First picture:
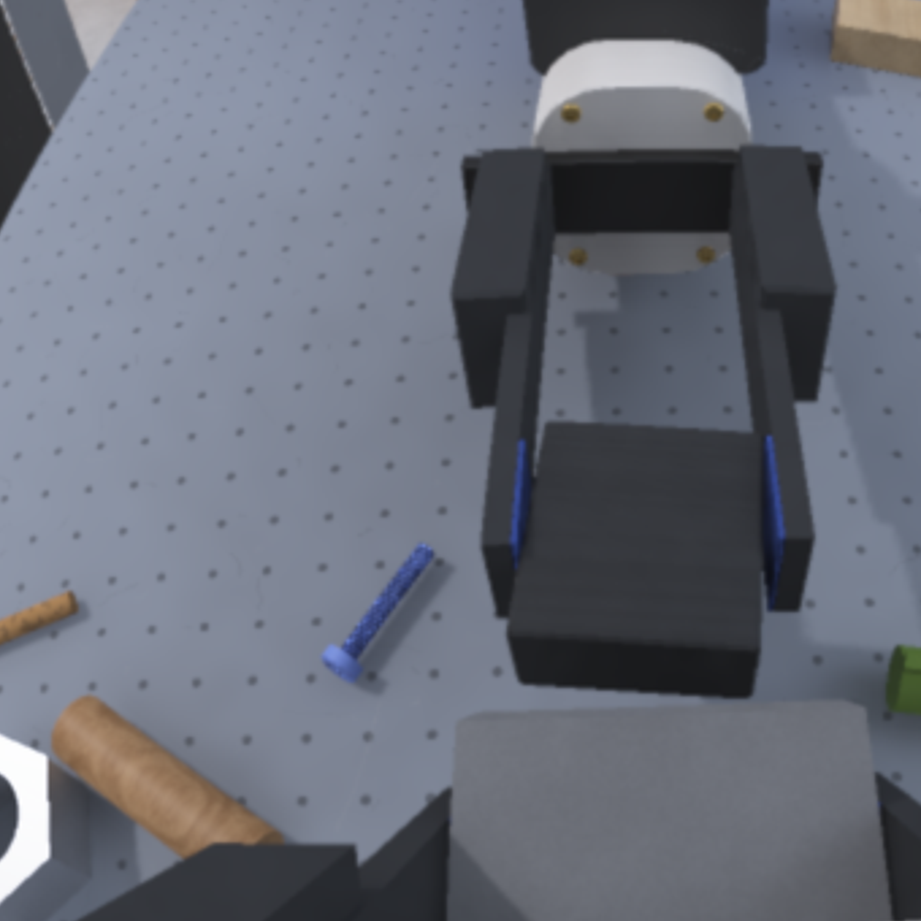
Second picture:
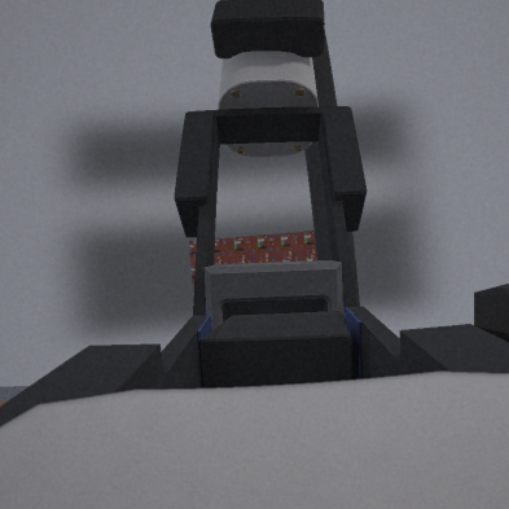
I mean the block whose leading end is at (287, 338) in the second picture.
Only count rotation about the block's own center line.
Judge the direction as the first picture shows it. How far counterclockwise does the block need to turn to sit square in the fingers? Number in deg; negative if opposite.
0
